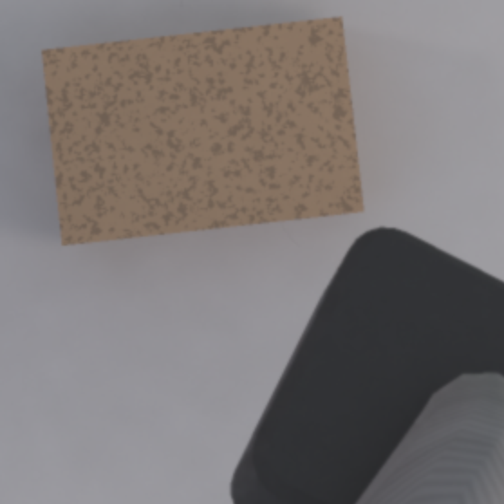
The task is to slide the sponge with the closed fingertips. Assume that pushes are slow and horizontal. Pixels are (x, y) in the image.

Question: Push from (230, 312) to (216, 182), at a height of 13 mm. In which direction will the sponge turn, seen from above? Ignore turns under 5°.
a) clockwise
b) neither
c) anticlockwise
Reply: b
